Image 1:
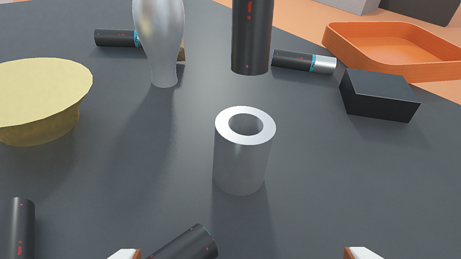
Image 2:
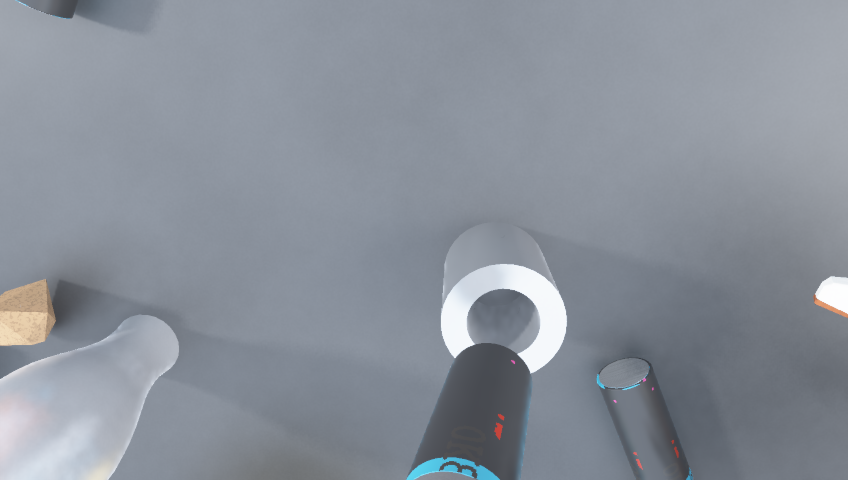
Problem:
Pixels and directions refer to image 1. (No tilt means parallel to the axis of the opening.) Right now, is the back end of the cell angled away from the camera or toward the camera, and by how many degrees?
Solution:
Away from the camera, 9 degrees
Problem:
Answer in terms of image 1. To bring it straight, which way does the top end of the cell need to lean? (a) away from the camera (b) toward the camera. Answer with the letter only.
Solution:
b
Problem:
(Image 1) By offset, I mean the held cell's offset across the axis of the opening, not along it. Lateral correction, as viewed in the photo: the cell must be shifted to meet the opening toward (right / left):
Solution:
Right
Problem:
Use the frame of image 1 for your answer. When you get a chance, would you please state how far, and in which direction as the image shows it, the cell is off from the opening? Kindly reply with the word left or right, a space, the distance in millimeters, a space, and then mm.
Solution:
left 2 mm
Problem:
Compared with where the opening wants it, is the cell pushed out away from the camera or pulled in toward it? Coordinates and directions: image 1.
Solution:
Pushed out
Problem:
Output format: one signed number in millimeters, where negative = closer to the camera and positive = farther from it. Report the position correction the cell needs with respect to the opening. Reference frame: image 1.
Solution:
-4
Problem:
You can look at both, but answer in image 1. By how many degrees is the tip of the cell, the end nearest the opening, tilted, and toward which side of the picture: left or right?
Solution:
5° to the right
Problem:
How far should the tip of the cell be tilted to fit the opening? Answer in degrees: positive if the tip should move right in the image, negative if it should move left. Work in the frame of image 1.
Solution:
-5°
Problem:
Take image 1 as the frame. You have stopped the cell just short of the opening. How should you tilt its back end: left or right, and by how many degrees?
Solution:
Right, 5°
